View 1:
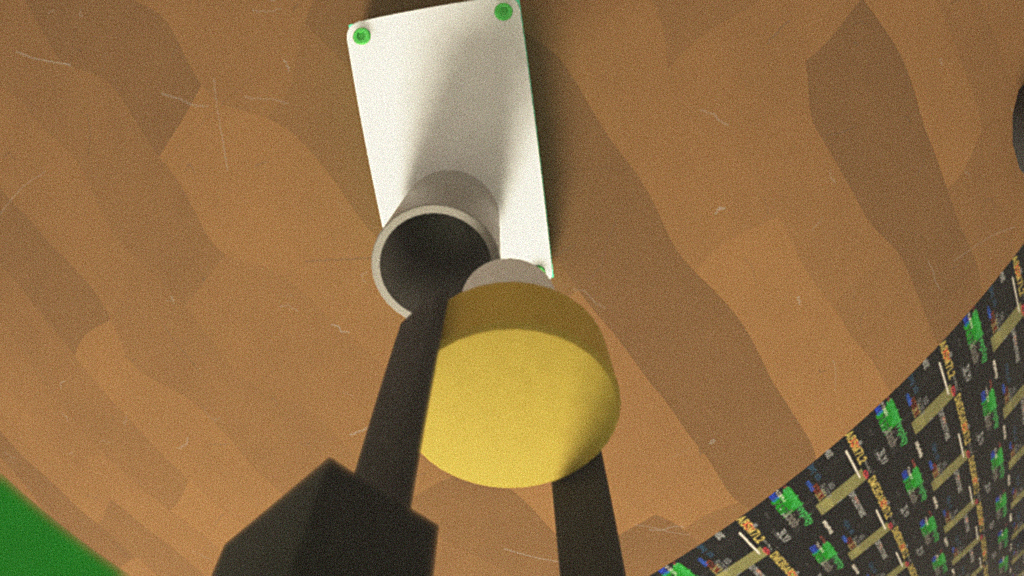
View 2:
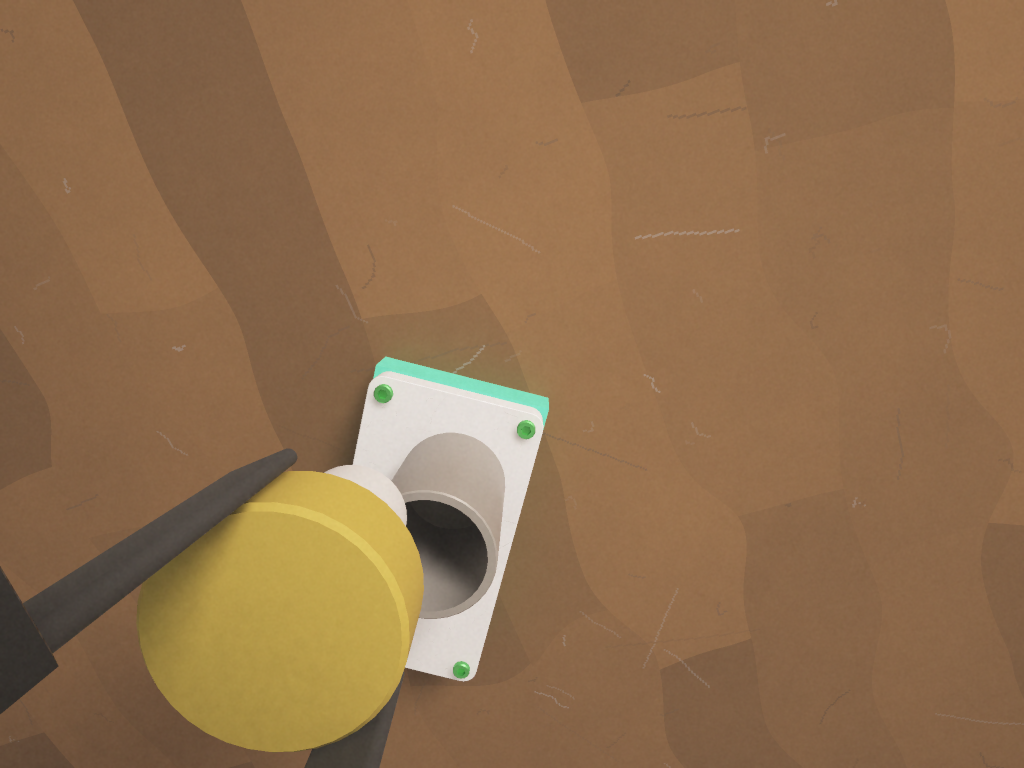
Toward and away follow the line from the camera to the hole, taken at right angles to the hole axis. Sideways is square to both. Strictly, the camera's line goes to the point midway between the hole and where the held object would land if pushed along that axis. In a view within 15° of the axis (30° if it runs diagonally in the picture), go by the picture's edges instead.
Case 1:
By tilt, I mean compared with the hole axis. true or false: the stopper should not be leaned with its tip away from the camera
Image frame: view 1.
false

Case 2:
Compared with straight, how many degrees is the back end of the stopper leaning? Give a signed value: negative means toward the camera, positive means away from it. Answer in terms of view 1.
+3.8°

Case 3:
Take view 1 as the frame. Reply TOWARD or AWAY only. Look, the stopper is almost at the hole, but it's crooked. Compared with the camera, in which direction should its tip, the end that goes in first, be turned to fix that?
AWAY

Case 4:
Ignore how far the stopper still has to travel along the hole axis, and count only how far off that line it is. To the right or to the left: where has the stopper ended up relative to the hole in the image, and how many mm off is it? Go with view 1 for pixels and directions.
To the right, 20.3 mm

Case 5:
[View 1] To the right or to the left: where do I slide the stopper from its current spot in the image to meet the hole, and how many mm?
To the left, 20.3 mm

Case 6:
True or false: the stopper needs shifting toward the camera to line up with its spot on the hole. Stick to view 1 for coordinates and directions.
True

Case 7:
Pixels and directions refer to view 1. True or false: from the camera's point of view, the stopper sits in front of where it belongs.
False

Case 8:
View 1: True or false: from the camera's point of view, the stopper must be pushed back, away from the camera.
False
